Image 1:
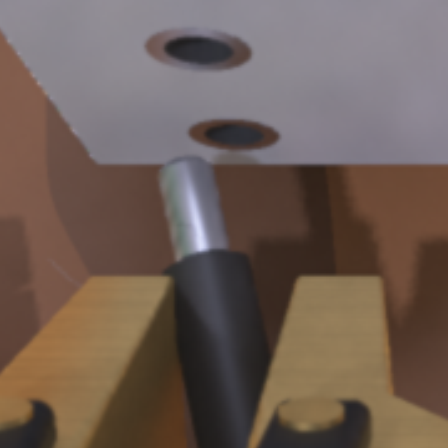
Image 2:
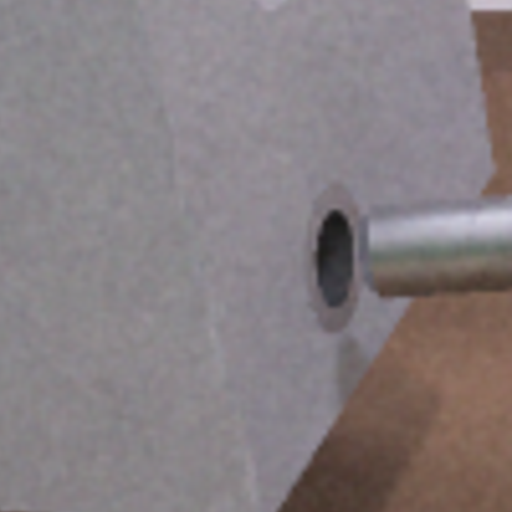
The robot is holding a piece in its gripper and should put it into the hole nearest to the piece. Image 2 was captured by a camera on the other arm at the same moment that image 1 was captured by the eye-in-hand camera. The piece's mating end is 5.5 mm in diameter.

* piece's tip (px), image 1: [183, 163]
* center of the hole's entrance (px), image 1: [234, 134]
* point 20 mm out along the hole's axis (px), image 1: [226, 325]
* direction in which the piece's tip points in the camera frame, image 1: [-0.24, -0.94, 0.24]
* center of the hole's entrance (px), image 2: [334, 258]
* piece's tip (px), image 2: [364, 253]
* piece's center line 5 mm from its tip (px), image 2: [447, 247]
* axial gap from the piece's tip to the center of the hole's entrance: 4.2 mm
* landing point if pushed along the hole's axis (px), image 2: [299, 248]
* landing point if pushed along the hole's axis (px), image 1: [185, 123]
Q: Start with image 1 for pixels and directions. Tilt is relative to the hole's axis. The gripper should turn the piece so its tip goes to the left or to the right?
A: So the tip goes to the right.
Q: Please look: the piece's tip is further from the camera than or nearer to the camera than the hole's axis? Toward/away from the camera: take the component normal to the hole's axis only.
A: nearer
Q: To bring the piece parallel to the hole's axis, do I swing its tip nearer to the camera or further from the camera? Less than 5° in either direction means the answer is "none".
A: none
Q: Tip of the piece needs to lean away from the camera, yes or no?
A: No
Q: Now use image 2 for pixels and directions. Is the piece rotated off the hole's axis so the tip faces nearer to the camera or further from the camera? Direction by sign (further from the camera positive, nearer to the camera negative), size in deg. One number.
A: -12
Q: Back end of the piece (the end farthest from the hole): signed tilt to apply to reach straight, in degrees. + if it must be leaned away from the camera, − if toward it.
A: -12°
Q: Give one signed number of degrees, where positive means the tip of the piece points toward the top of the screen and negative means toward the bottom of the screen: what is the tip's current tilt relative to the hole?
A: -8
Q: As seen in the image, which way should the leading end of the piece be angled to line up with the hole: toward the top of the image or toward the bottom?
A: top
